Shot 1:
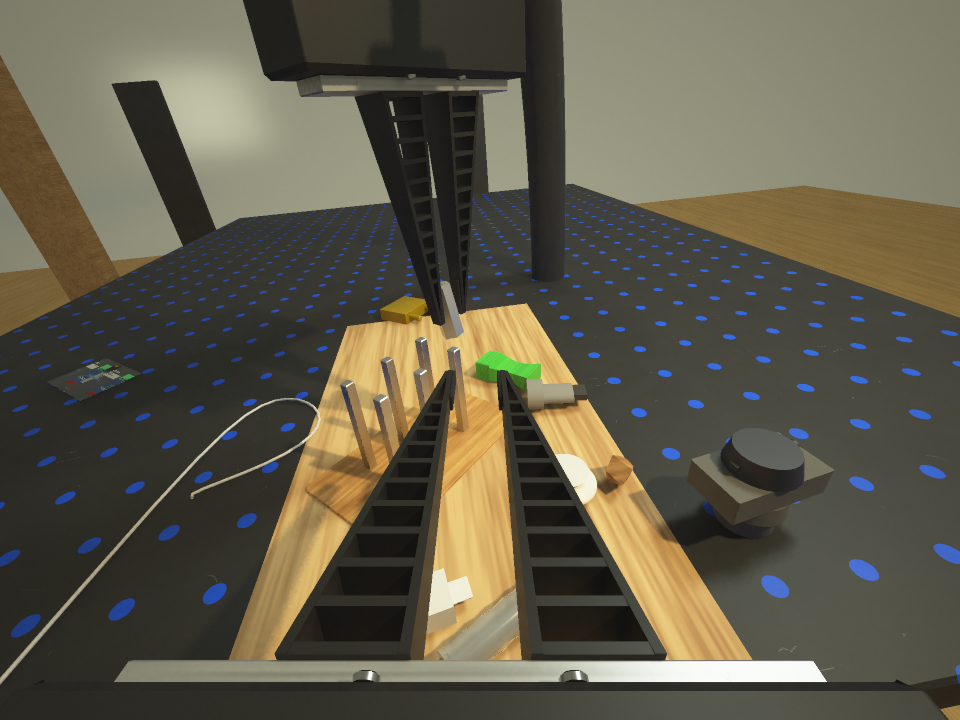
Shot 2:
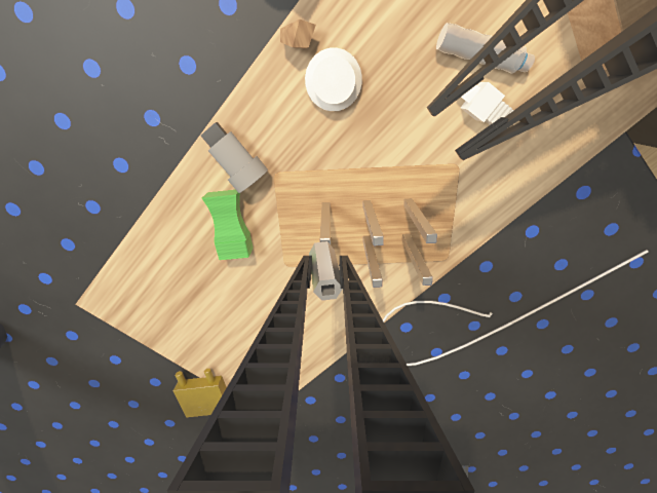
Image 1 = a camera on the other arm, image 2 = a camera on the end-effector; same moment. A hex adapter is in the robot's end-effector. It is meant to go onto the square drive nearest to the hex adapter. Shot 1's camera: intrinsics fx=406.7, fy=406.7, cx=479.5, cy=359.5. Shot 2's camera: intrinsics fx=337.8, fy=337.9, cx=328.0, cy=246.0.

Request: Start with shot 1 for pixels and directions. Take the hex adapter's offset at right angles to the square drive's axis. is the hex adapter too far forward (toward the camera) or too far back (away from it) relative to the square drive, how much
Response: too far back, 1 mm
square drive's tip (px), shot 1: (453, 348)
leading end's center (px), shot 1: (453, 334)
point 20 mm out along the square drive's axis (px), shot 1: (449, 321)
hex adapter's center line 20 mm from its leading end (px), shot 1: (444, 307)
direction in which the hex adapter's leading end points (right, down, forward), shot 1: [0.24, 0.84, 0.49]
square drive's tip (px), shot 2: (325, 243)
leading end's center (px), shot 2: (321, 251)
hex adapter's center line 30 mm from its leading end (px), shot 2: (327, 283)
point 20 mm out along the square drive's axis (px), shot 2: (324, 259)
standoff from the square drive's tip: 10 mm
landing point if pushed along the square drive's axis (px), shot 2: (322, 243)
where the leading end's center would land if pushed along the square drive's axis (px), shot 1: (454, 347)
